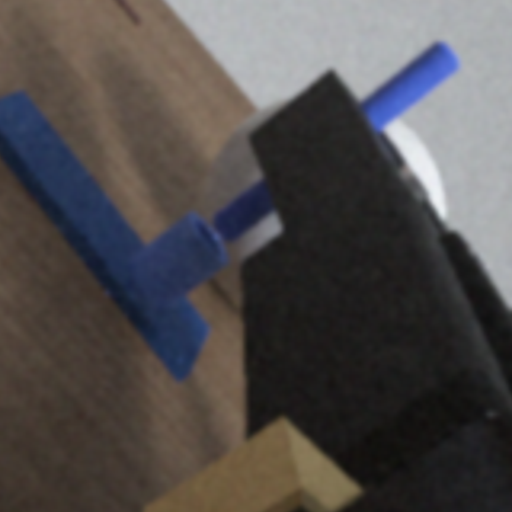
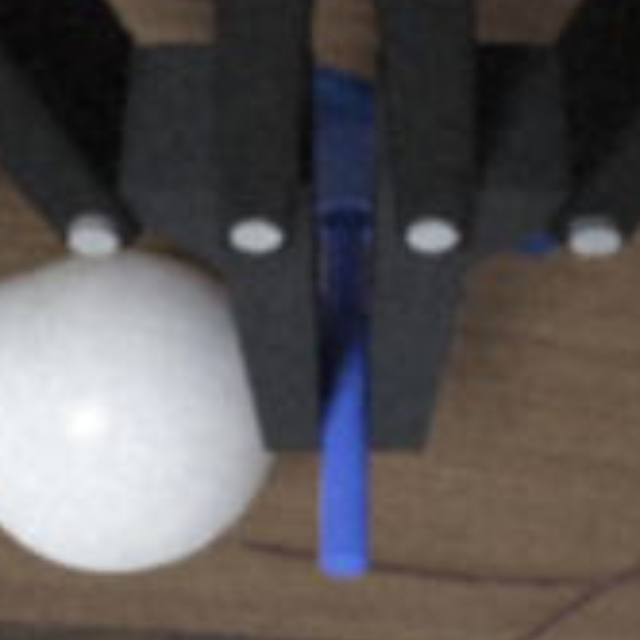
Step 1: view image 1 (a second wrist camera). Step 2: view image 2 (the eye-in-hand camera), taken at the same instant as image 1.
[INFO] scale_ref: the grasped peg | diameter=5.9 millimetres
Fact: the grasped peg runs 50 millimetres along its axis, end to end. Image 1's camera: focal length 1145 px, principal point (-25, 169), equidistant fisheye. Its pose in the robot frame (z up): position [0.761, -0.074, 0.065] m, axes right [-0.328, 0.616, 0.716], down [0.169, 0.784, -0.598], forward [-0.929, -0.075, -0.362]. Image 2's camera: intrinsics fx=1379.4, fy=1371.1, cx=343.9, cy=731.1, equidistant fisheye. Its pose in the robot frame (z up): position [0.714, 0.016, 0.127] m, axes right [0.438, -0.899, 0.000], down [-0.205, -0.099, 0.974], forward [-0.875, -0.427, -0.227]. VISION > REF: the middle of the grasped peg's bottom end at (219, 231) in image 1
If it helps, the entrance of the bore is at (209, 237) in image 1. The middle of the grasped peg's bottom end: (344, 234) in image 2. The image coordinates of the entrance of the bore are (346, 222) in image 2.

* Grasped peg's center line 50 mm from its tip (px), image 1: (452, 51)
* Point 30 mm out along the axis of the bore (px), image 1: (348, 131)
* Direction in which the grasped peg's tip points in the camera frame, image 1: [-0.72, 0.60, 0.36]
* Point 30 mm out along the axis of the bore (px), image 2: (346, 412)
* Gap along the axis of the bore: 2.0 mm
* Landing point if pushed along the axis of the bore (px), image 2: (344, 222)
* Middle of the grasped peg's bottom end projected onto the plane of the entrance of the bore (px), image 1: (210, 238)
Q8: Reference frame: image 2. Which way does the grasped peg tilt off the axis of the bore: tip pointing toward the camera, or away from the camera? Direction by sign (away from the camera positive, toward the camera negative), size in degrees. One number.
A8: 0
